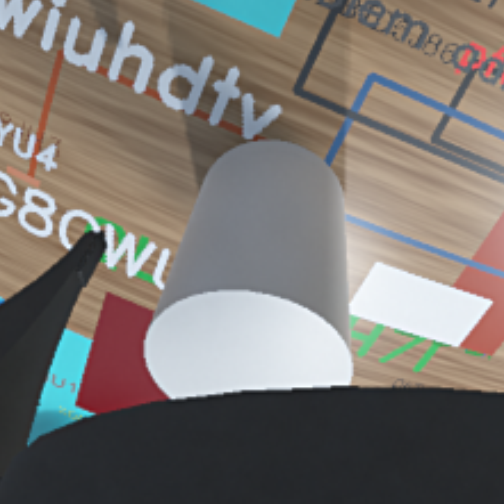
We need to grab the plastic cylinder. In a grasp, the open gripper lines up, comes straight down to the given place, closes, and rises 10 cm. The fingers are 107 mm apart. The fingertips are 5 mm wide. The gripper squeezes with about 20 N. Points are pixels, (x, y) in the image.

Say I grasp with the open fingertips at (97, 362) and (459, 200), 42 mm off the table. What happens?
It's held firmly, and lifts cleanly.
